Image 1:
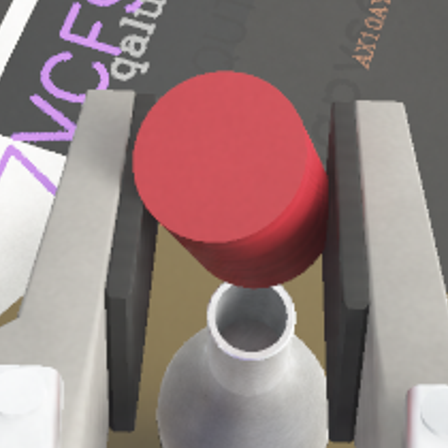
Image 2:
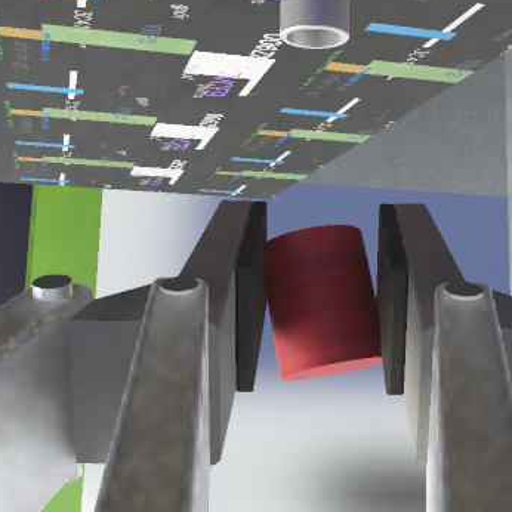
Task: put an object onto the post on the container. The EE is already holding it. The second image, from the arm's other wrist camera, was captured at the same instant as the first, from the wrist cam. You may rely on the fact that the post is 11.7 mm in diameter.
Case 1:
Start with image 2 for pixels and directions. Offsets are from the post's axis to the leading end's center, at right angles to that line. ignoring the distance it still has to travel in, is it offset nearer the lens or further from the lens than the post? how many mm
further from the lens, 0.8 mm
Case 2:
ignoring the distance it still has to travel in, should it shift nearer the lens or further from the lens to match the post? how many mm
nearer the lens, 0.8 mm
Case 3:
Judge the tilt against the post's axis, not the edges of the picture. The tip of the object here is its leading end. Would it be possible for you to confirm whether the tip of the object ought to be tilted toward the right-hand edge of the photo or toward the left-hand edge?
It ought to be tilted toward the right-hand edge.
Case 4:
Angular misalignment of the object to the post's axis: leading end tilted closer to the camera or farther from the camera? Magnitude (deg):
7° farther
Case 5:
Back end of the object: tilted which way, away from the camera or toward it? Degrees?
Toward the camera, 7°
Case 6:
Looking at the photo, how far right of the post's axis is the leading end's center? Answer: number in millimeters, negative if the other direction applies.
0.0
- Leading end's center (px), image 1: (258, 211)
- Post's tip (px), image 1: (251, 315)
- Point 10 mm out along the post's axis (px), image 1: (252, 291)
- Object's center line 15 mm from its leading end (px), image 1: (231, 172)
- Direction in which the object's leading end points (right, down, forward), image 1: [0.21, 0.40, 0.89]
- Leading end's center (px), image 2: (310, 240)
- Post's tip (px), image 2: (314, 38)
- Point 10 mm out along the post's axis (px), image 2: (313, 95)
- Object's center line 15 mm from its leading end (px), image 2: (327, 331)
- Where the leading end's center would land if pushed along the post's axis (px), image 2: (314, 39)
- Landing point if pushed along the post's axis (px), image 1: (251, 309)
